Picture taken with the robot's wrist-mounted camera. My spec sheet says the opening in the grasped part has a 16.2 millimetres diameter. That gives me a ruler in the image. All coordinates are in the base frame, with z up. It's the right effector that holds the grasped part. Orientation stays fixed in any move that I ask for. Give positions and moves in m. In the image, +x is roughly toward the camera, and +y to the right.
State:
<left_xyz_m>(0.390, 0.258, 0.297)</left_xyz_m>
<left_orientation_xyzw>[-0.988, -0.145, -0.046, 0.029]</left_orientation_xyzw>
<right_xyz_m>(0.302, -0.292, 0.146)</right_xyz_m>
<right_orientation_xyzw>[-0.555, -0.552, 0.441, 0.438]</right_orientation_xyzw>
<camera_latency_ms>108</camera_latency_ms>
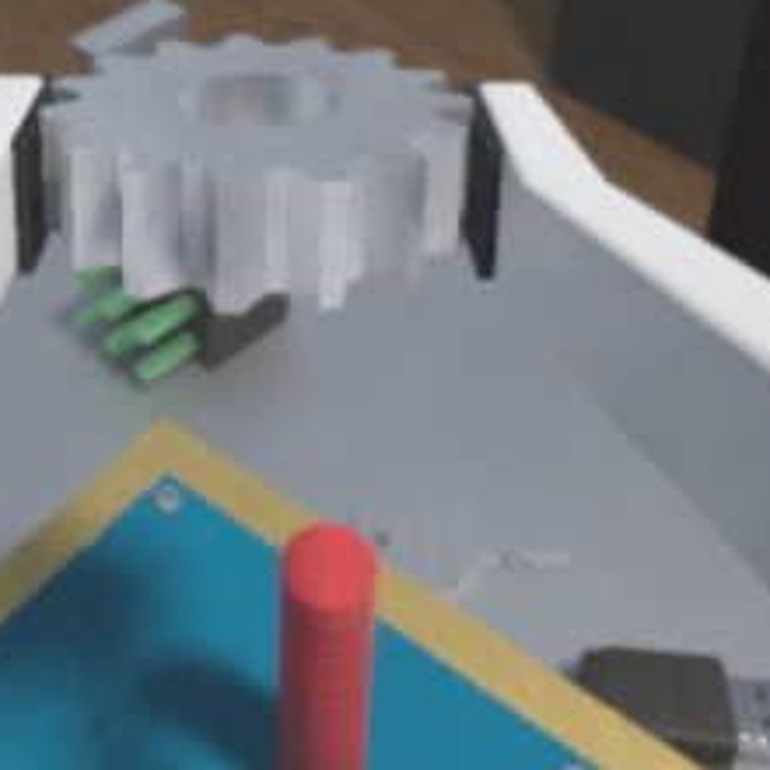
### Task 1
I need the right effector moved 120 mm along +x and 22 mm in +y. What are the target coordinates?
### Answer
(0.422, -0.270, 0.146)
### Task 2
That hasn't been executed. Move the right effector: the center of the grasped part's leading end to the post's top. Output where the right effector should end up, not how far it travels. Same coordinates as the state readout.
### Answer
(0.298, -0.283, 0.083)
